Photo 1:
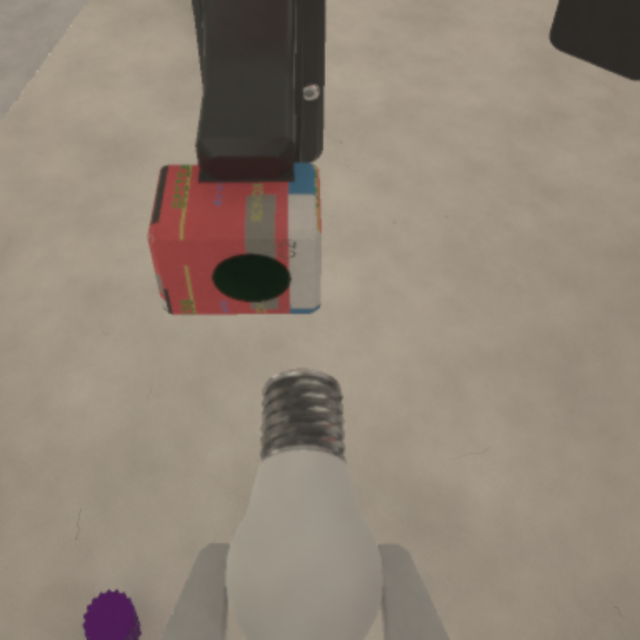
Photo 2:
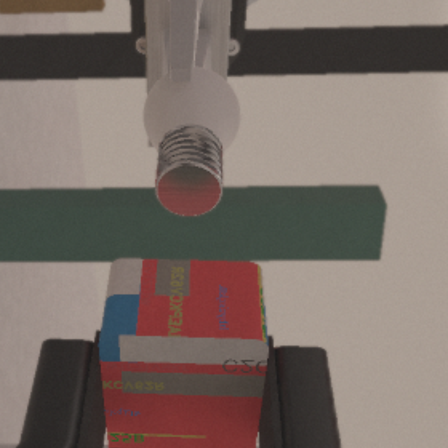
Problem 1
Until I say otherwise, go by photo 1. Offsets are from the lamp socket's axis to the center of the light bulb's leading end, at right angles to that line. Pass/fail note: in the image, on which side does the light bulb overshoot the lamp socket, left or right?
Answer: Right

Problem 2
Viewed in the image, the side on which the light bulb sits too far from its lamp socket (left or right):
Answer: Right
